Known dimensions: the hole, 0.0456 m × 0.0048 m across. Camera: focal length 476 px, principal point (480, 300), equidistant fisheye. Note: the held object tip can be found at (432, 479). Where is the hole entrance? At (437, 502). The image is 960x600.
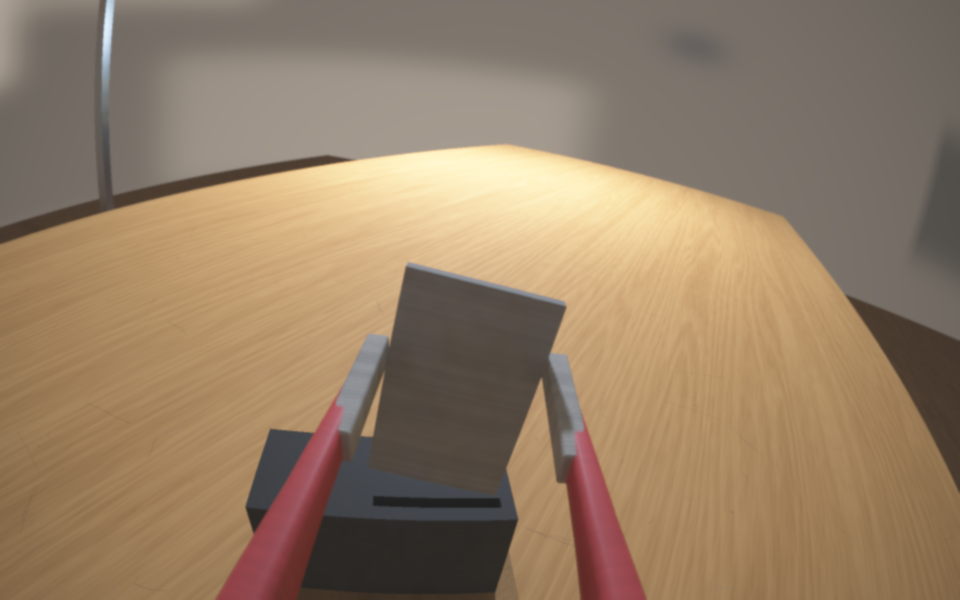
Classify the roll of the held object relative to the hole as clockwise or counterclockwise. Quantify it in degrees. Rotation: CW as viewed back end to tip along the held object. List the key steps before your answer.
Across its tip, its midline runs from (368, 463) to (495, 491)
Matched to the hole, that would run from (367, 470) to (494, 484)
So it's rolled about 9° clockwise
Final answer: 9° clockwise
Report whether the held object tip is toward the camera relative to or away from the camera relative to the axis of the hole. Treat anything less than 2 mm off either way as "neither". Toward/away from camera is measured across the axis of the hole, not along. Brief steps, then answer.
Tip at (432, 479), hole at (437, 502)
Gap along the axis ≈ 9.4 mm
Pushed straight in, it lands at (430, 496)
Its miss has a component of 5.6 px away from the camera
Scale that way ≈ 2.07 px/mm
Offset = 5.6 / 2.07 = 2.7 mm
Final answer: Away
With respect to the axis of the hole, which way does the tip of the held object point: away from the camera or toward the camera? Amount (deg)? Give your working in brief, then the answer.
Tip at (432, 479)
50 mm back along its center line: (466, 358)
If it were straight, that would be at (445, 358)
The difference has a component of 4.1 px away from the camera
At about 1.85 px/mm, that's 4.1 / 1.85 = 2.2 mm
Its back end leans asin(2.2 / 50) = 3° that way, so its tip points toward the camera
Final answer: 3° toward
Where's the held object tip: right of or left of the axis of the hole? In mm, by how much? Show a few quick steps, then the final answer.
Tip at (432, 479), hole at (437, 502)
Gap along the axis ≈ 9.4 mm
Pushed straight in, it lands at (430, 496)
Its miss has a component of 7.7 px left
Scale that way ≈ 2.82 px/mm
Offset = 7.7 / 2.82 = 2.7 mm
Final answer: 2.7 mm left
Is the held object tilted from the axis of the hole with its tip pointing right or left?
Left
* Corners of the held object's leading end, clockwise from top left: (370, 460), (495, 487), (495, 495), (367, 467)
